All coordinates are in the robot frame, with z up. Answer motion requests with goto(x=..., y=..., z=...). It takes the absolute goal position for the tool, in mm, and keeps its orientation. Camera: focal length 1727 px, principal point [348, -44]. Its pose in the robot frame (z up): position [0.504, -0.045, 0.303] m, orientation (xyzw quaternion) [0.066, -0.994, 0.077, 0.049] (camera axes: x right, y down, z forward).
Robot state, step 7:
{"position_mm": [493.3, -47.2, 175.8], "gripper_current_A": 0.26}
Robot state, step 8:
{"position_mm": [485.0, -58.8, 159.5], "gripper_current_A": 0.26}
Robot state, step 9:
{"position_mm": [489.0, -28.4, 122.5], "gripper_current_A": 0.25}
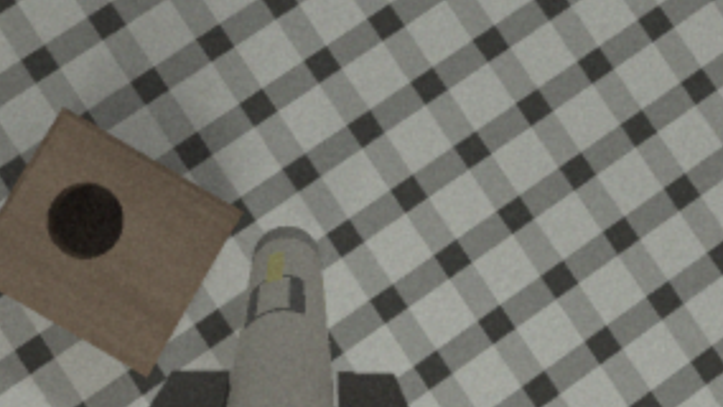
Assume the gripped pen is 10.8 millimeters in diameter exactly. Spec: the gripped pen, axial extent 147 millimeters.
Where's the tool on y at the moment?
-28.4 mm

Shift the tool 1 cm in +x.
goto(x=499.0, y=-28.4, z=122.5)

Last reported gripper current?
0.25 A

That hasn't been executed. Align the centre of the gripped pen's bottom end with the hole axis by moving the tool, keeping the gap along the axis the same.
goto(x=521.3, y=-30.5, z=122.5)
